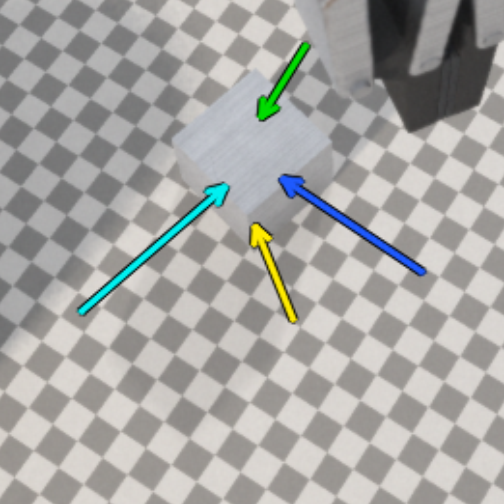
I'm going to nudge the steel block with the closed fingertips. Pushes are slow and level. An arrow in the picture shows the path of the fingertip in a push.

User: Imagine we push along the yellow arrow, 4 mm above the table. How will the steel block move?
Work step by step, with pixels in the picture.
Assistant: The push goes from (293, 319) to (255, 227).
In the picture, it goes mostly up.
The center of mass is at (254, 161). Projected to the push's height, it's at (257, 175).
The push's line passes left of the center of mass.
Pushing up, left of the center of mass, turns it clockwise.
Answer: It slides, and turns clockwise by about 20° (seen from above).
